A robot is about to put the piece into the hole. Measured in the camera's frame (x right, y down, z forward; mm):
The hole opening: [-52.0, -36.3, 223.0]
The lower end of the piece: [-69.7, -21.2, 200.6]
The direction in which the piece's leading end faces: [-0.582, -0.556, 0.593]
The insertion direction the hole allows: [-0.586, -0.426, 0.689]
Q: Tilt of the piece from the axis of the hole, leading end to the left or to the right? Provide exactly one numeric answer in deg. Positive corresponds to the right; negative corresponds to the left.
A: 0

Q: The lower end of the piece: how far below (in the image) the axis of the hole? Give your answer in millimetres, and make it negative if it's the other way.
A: 1.0

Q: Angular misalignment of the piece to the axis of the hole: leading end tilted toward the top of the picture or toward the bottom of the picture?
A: Up

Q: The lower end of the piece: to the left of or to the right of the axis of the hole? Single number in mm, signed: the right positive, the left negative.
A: -30.2
